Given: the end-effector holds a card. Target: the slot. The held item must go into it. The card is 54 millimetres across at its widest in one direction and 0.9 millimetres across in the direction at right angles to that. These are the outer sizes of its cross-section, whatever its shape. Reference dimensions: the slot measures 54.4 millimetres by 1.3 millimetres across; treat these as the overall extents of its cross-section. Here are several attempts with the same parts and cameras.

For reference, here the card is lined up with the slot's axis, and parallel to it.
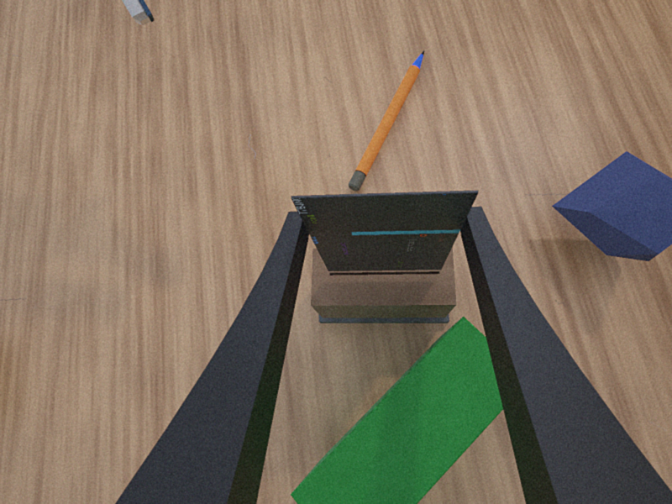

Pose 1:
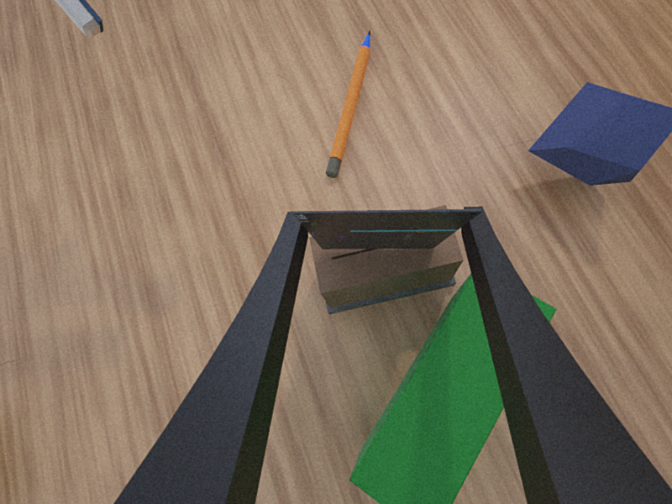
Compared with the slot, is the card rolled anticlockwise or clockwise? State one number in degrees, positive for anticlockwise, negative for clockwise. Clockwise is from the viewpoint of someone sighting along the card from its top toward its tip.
-13
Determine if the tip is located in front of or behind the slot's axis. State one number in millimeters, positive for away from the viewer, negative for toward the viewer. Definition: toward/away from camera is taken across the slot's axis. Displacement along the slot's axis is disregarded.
-1.4
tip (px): (377, 248)
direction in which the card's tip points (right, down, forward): [0.05, 0.12, 0.99]

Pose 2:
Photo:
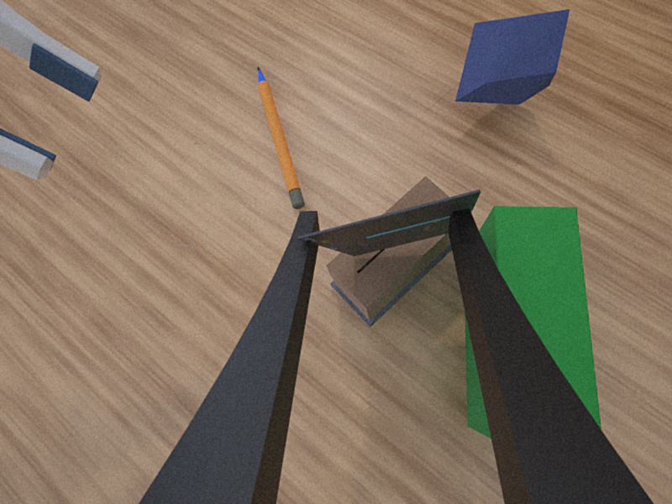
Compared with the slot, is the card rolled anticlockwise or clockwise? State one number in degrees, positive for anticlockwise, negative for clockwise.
-32
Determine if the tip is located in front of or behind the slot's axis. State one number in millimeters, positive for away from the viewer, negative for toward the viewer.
-4.7
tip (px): (407, 242)
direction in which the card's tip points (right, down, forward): [0.22, 0.08, 0.97]

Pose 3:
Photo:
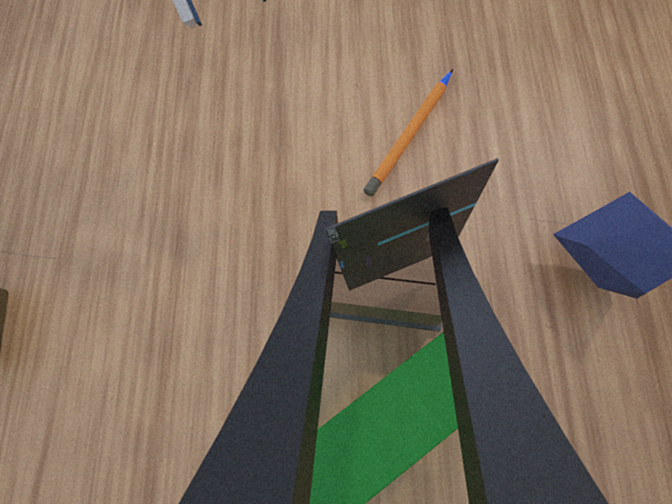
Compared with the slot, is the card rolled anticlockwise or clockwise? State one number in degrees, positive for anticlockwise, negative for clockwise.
30
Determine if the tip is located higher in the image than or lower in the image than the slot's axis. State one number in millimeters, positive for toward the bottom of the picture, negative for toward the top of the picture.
0.9
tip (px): (400, 268)
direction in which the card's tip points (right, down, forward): [0.09, 0.29, 0.95]

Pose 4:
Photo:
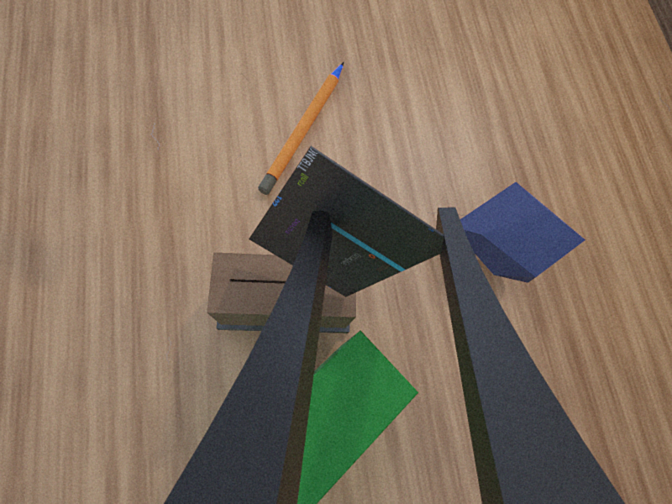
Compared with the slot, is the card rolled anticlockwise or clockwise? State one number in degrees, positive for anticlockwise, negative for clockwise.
-25
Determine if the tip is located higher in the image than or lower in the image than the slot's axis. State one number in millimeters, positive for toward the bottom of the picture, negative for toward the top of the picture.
-4.9
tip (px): (298, 268)
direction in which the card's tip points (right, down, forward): [-0.40, 0.28, 0.87]

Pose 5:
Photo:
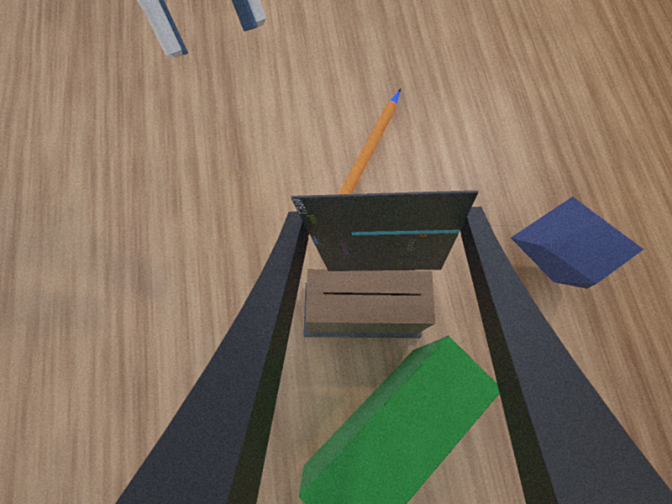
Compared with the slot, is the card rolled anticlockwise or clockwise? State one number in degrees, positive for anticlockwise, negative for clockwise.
-1
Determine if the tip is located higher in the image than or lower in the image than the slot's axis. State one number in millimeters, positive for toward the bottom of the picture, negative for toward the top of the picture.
-4.6
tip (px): (384, 269)
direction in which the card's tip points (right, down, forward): [0.10, 0.30, 0.95]

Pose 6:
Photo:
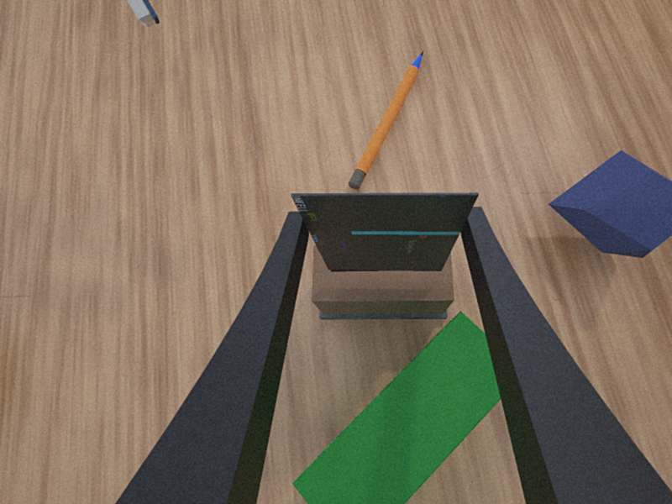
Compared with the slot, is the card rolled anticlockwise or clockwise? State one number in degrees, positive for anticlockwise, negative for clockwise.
-2
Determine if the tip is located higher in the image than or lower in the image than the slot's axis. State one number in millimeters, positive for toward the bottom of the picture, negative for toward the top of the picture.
2.9
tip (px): (384, 269)
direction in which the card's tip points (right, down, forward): [0.10, 0.30, 0.95]

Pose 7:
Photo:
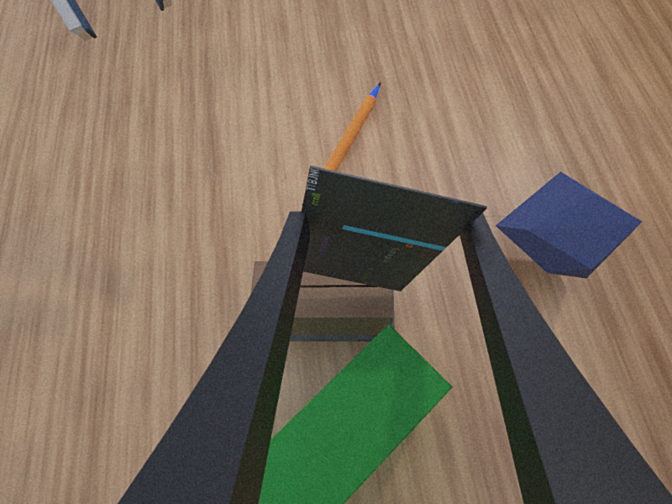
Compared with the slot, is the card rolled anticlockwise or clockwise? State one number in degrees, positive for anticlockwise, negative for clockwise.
-7
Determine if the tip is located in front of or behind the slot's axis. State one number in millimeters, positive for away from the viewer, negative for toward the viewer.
-3.8
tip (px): (346, 279)
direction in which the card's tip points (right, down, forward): [-0.18, 0.38, 0.91]
